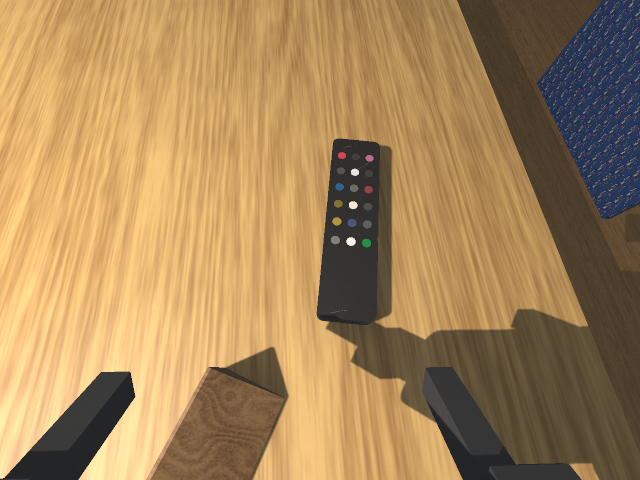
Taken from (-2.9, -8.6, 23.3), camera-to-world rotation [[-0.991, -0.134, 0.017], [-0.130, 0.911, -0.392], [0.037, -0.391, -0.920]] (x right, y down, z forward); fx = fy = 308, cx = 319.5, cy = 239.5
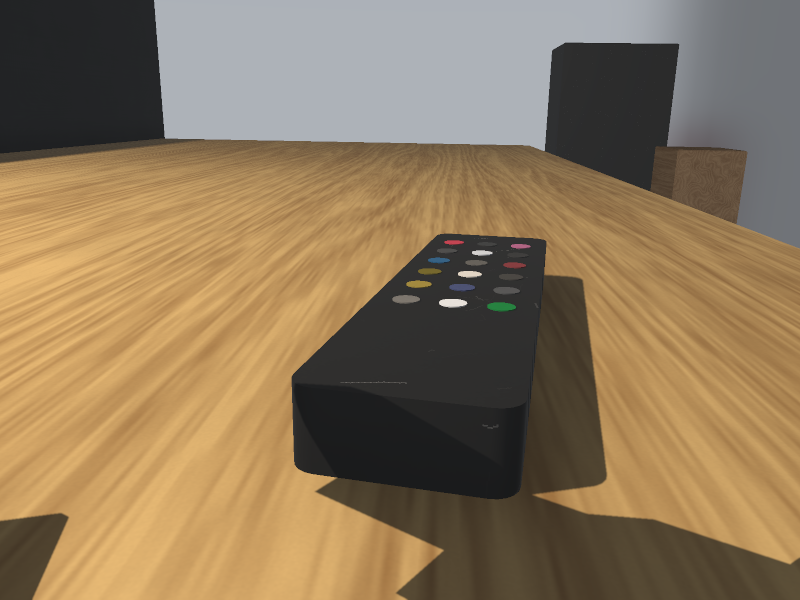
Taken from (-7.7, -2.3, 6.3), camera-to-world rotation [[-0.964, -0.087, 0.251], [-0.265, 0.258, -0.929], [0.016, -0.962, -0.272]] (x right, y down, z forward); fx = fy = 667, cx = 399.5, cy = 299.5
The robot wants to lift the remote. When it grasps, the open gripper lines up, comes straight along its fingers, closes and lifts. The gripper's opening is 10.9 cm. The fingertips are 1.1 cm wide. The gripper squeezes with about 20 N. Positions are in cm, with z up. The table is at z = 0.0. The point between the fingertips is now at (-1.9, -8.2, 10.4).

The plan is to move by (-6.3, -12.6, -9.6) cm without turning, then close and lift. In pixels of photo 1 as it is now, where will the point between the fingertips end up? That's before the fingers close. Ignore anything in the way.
(394, 220)

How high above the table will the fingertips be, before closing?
0.9 cm

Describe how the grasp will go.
A finger hits the remote on the way in.
